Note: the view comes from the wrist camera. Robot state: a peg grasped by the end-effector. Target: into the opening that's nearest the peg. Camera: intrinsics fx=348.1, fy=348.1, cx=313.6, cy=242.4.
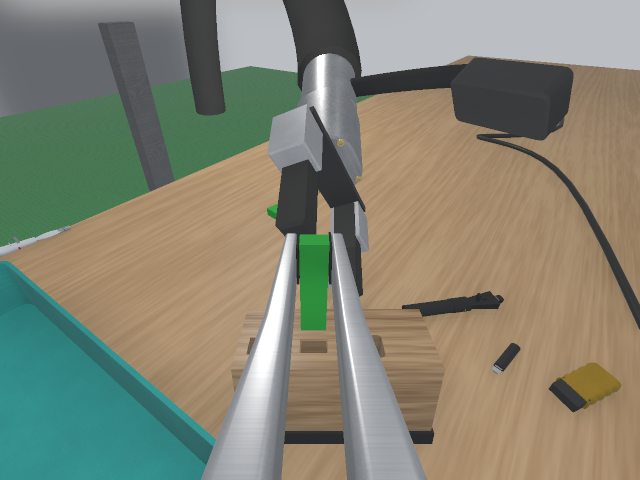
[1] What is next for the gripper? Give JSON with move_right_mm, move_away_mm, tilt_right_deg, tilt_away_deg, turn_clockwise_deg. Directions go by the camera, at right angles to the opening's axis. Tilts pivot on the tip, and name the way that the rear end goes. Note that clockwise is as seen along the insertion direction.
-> {"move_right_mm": 0.2, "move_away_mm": -5.4, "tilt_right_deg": 0, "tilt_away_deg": 8, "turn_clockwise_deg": 0}
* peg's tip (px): [313, 324]
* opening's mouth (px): [313, 345]
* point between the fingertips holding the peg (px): [314, 249]
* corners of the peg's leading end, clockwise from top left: [301, 318], [325, 318], [325, 330], [300, 330]
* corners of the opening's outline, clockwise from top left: [301, 340], [326, 340], [326, 351], [300, 351]
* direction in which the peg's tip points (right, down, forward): [-0.01, 0.82, 0.57]
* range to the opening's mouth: 17.5 cm
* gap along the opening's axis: 0.0085 m
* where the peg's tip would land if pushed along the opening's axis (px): [313, 338]
